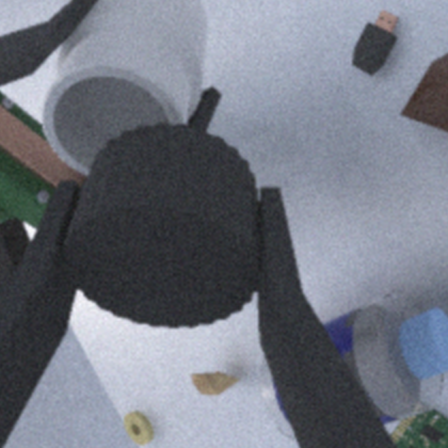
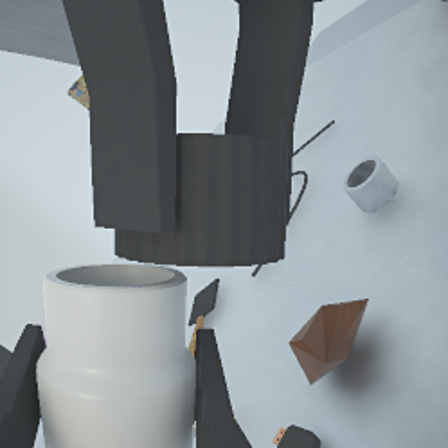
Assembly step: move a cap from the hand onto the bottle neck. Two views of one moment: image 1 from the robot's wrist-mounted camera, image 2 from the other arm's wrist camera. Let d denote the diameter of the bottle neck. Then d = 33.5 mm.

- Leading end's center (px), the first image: (172, 192)
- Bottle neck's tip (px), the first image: (110, 129)
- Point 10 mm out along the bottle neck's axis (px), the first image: (101, 157)
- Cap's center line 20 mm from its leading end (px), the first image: (162, 259)
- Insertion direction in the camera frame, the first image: [0.00, -0.57, 0.82]
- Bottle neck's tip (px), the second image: (115, 273)
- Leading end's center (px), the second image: (199, 252)
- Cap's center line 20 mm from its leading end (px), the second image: (200, 165)
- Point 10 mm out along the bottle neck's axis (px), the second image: (115, 230)
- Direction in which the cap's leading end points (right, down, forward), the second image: [-0.01, 0.98, 0.19]
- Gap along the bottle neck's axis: 5.2 mm
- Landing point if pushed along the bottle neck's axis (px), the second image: (198, 274)
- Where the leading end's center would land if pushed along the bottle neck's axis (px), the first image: (174, 177)
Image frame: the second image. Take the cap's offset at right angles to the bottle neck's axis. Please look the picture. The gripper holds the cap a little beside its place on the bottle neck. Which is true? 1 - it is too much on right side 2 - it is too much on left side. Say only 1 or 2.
1
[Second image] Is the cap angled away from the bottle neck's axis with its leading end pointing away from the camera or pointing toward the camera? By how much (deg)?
Away, 0.5°
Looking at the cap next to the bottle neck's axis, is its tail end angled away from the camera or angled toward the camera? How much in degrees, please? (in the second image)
Toward, 0.5°
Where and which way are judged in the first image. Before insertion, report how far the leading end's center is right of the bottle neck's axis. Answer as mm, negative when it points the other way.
+16.8
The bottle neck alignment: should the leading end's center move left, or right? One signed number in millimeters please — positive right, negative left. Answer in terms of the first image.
-16.8
